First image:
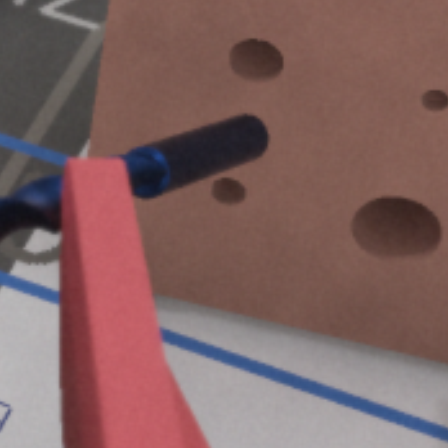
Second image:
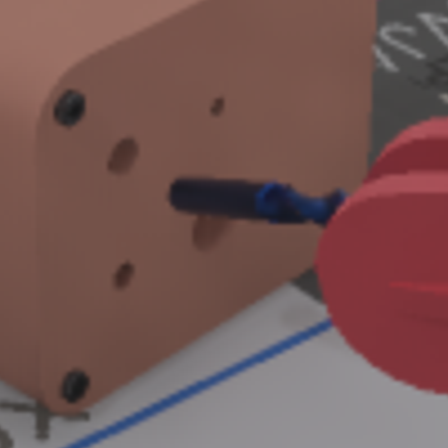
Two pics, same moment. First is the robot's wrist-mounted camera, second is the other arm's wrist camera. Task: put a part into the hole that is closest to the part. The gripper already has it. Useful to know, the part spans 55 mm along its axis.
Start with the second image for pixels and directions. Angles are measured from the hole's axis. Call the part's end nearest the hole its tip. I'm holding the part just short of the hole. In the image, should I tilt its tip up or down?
Up
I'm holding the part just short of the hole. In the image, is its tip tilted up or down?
Down
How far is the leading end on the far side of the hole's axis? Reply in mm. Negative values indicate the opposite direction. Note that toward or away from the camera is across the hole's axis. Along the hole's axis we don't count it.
2.0
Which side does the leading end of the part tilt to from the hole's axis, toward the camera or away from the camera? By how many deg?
away, 32 degrees
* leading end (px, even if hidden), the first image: [247, 137]
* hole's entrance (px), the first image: [256, 61]
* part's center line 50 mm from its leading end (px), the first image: [4, 221]
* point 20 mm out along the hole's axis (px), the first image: [219, 193]
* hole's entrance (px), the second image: [123, 157]
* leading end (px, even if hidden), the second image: [183, 194]
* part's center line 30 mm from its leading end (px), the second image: [298, 204]
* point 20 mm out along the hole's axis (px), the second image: [245, 217]
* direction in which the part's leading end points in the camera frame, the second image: [-0.38, 0.02, 0.92]
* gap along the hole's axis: 9.2 mm
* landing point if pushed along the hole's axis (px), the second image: [129, 167]
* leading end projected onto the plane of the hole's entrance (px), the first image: [263, 78]
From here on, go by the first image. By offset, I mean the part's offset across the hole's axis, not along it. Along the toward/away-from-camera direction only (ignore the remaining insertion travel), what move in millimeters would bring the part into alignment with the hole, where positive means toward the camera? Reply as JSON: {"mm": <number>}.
{"mm": 1.9}
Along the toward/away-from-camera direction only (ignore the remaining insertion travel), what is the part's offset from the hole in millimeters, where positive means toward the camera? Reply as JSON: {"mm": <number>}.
{"mm": -1.9}
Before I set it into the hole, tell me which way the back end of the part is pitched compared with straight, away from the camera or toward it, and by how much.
Toward the camera by 28°
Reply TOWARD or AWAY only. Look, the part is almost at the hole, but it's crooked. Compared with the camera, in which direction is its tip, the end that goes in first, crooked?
AWAY
